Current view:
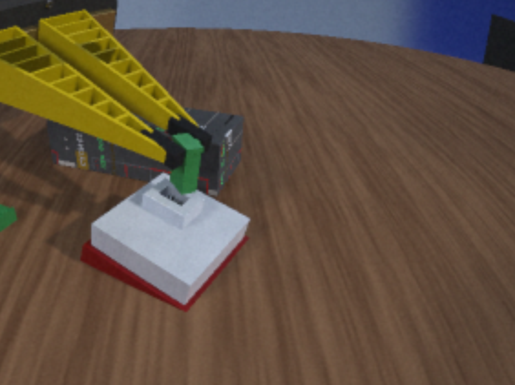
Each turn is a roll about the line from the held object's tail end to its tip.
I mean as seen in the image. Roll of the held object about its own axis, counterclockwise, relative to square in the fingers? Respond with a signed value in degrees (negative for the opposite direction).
-23
